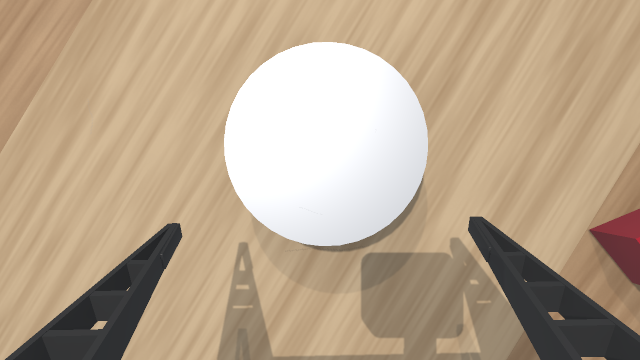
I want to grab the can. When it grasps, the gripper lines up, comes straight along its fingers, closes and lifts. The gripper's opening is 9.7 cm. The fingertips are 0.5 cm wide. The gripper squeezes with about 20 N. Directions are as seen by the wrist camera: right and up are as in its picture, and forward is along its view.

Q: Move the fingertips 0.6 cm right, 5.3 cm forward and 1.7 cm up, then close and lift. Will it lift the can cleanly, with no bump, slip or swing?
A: Yes

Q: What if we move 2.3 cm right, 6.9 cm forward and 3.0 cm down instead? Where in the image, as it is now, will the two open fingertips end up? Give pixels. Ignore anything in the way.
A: (272, 273) and (467, 269)

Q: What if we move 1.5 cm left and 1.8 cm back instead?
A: (110, 236) and (436, 229)

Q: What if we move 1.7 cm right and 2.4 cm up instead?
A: (231, 159) and (519, 153)

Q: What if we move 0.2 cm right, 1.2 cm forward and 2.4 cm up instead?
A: (196, 161) and (461, 154)

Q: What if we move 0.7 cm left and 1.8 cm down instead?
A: (160, 281) and (447, 275)

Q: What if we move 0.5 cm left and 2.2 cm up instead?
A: (167, 165) and (454, 158)

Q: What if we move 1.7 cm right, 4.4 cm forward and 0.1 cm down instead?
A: (251, 219) and (472, 214)
